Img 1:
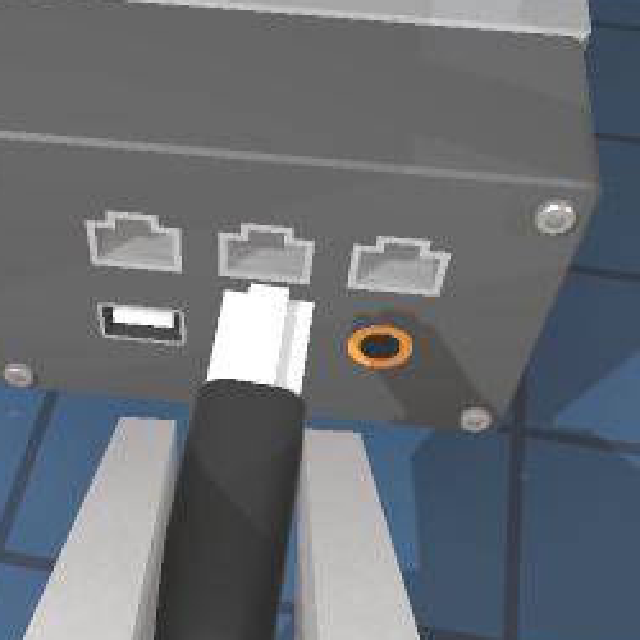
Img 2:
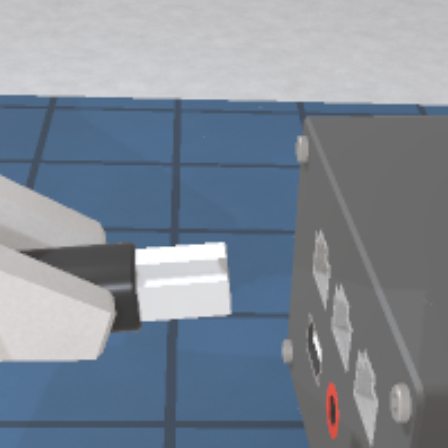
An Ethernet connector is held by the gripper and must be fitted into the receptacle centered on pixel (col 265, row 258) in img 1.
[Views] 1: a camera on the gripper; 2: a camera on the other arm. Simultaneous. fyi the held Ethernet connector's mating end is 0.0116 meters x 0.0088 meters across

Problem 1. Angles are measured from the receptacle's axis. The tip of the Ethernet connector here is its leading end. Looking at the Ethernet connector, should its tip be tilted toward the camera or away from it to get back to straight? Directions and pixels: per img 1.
away

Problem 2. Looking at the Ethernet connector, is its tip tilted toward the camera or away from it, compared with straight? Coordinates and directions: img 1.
toward

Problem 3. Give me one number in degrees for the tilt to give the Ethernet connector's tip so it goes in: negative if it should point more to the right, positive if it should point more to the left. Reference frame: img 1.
+3°

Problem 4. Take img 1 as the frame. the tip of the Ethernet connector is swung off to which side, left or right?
right

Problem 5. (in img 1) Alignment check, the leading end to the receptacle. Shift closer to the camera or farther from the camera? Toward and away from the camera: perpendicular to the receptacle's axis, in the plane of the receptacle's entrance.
Farther

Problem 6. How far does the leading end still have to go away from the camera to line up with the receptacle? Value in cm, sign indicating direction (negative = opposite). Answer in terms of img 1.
1.20
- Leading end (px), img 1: [268, 310]
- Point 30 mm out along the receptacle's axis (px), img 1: [245, 417]
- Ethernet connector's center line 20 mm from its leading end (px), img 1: [245, 441]
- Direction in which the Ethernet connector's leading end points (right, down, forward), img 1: [0.16, -0.88, 0.45]
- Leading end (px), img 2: [228, 278]
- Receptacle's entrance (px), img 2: [341, 328]
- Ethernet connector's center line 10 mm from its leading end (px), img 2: [168, 283]
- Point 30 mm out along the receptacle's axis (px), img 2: [171, 334]
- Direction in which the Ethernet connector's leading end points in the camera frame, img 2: [1.00, -0.08, 0.04]
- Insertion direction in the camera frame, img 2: [0.99, -0.04, 0.13]
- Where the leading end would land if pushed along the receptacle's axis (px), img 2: [349, 275]
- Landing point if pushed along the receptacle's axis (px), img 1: [281, 201]

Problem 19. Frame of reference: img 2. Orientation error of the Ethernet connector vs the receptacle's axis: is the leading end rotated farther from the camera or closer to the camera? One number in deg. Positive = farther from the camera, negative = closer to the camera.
-5

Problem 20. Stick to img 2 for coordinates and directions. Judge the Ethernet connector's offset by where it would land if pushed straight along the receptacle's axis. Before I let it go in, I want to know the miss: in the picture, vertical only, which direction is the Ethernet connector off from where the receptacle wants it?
Up

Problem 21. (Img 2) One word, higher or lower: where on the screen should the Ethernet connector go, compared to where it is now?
lower
